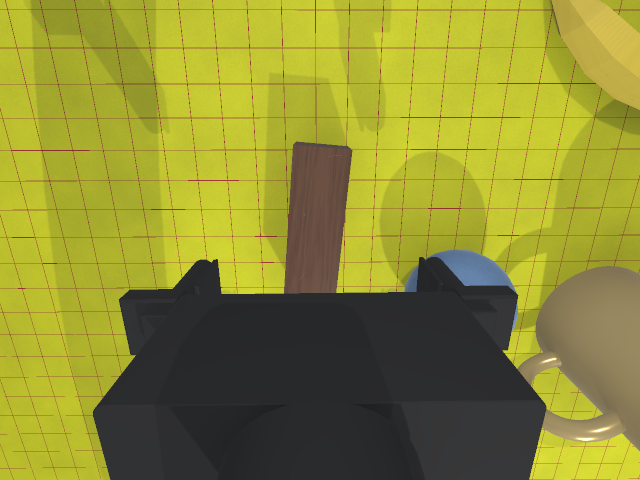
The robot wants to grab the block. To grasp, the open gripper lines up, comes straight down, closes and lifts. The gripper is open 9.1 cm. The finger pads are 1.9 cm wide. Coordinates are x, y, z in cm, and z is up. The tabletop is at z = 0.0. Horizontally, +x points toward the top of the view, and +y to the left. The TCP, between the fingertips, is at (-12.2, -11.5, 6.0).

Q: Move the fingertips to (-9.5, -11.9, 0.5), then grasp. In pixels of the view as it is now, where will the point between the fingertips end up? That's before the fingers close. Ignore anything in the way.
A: (325, 194)

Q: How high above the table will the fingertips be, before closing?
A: 0.5 cm

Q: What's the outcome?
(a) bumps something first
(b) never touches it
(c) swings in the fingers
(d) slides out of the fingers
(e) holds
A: e
